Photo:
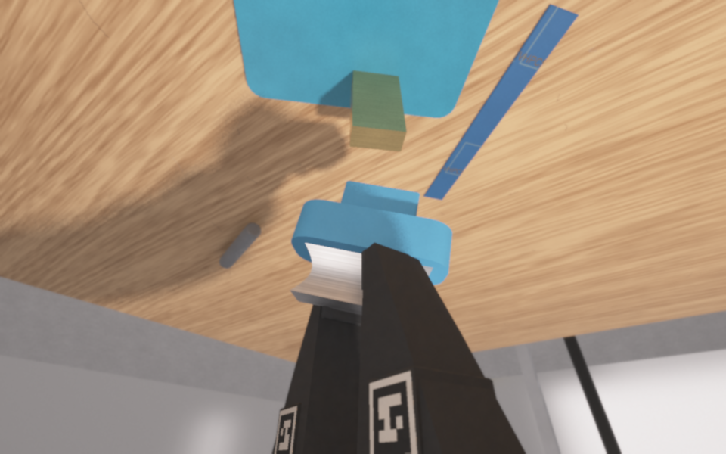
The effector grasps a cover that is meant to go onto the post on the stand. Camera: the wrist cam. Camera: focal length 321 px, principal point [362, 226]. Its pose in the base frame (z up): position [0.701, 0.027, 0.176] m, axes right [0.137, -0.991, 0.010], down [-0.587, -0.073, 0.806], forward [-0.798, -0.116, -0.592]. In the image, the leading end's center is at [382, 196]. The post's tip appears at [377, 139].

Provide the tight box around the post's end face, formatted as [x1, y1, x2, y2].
[349, 125, 406, 151]
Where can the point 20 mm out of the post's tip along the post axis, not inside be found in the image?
[379, 169]
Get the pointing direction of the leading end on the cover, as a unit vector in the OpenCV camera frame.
[0.21, -0.87, 0.44]
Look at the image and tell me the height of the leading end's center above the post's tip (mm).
34.1
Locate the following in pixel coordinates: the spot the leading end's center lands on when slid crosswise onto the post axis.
[380, 193]
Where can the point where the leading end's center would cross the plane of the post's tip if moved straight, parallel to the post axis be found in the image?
[378, 143]
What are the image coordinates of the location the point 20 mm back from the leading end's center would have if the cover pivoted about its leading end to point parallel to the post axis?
[384, 236]
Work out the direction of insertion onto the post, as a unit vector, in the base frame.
[0.00, 0.00, -1.00]
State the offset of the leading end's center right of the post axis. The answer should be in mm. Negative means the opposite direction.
+0.5
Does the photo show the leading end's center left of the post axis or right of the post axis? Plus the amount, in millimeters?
0.5 mm right
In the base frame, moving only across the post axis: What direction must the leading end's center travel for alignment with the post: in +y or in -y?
+y
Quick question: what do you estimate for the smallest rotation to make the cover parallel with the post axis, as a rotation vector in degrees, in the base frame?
[11, 11, 0]
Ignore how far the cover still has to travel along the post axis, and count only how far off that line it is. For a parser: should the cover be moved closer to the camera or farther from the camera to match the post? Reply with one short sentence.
It should be moved closer to the camera.
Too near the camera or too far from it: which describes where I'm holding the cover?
Too far from it.
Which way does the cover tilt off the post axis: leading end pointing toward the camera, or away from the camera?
toward
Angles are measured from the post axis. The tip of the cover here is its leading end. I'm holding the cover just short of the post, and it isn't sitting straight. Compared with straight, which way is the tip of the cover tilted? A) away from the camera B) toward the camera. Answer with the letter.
B
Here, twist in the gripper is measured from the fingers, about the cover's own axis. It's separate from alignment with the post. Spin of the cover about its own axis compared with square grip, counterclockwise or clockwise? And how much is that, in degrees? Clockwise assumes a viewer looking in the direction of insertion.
31.1° counterclockwise
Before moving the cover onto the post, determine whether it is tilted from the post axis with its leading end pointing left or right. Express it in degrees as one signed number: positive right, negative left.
+13.3
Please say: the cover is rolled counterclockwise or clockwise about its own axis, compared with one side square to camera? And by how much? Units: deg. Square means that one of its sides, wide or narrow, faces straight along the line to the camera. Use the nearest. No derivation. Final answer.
4.2° counterclockwise
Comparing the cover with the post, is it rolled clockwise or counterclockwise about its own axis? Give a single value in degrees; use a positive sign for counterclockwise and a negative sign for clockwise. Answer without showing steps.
+7.5
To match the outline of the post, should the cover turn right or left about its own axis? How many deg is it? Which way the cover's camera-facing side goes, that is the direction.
7.5° right
